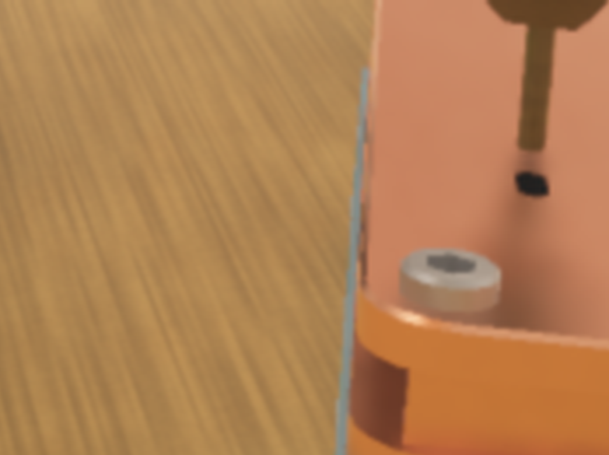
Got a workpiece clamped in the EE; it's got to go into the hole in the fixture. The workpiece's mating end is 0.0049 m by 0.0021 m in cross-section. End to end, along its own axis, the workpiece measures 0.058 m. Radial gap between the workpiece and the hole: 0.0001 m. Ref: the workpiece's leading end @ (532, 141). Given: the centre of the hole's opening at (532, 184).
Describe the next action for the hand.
Twist the workpiece 5° counterclockwise, as seen from its tail end. Shift the workpiece 7 mm toward the camera. Then guide it straight in.
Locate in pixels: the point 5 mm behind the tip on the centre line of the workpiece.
(538, 72)
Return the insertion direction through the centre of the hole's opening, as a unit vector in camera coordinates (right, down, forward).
[-0.15, 0.85, 0.51]
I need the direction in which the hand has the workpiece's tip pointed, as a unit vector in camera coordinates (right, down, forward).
[-0.12, 0.85, 0.51]
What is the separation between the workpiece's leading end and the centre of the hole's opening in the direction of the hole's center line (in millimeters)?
1
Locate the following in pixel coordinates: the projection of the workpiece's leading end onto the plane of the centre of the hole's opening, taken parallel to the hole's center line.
(530, 153)
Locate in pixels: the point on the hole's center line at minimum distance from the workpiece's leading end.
(533, 172)
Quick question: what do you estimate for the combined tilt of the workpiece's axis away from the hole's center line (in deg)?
2
